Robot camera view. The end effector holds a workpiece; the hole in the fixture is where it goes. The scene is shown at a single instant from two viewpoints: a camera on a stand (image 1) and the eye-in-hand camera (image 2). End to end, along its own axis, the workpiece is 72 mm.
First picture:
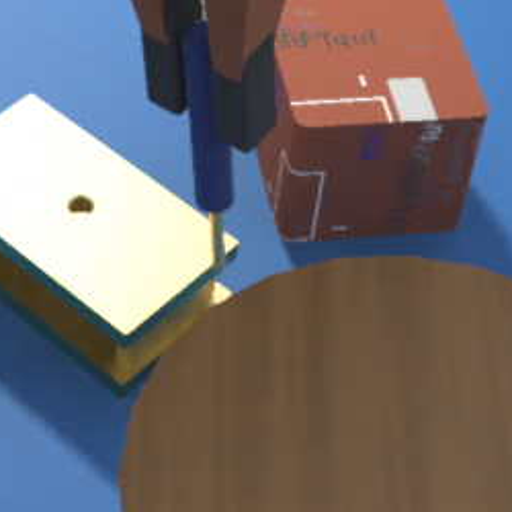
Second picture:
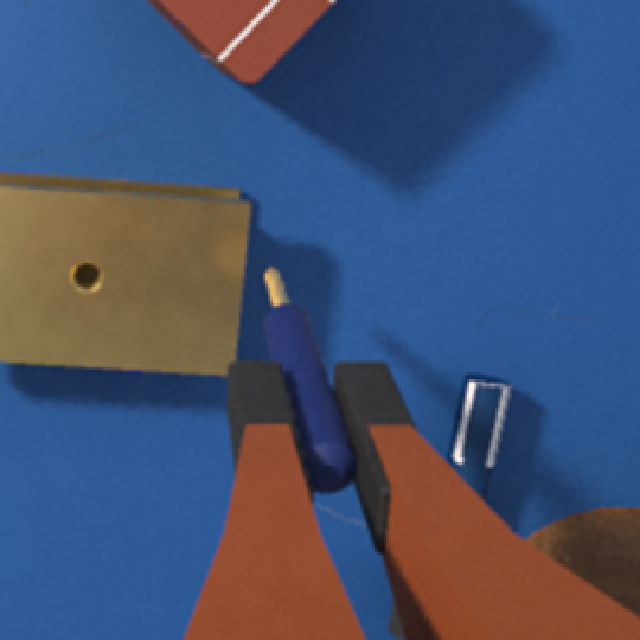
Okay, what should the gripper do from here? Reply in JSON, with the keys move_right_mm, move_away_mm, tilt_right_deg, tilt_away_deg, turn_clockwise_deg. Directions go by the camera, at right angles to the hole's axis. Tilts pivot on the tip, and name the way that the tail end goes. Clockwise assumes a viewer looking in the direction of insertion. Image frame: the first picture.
{"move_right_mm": -29.3, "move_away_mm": 18.1, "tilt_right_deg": 7, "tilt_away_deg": 5, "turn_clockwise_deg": 0}
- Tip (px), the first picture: x=219, y=275
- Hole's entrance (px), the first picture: x=80, y=205
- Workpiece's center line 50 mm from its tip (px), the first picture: x=209, y=112
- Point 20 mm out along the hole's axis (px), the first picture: x=83, y=138
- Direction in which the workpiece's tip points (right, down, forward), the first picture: [0.11, 0.68, 0.72]
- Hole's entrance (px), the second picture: x=86, y=276
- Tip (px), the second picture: x=270, y=268
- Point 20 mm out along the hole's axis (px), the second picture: x=84, y=303
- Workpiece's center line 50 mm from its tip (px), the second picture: x=306, y=394
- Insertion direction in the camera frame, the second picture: [-0.03, -0.22, 0.98]
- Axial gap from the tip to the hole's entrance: 3 mm
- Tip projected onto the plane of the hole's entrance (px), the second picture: x=268, y=265
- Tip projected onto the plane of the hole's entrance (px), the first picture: x=218, y=284
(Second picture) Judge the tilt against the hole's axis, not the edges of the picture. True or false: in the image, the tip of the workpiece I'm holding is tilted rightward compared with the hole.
True
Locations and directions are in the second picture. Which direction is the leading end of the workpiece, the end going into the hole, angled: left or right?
right
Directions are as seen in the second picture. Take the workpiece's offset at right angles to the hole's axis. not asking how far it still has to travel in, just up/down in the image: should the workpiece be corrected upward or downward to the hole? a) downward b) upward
a
